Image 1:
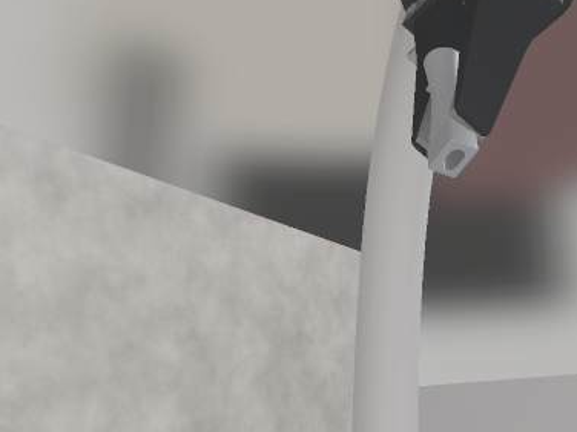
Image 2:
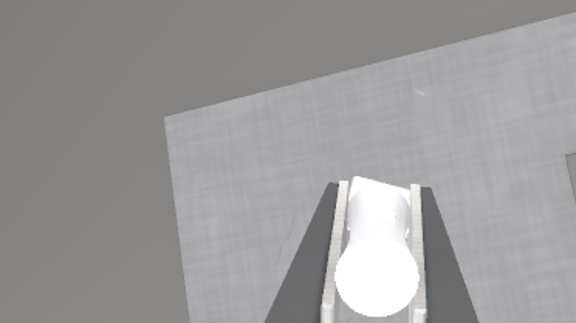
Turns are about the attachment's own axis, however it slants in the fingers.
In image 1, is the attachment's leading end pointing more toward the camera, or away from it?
Toward
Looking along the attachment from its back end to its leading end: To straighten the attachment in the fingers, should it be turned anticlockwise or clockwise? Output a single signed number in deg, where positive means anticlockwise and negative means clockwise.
12
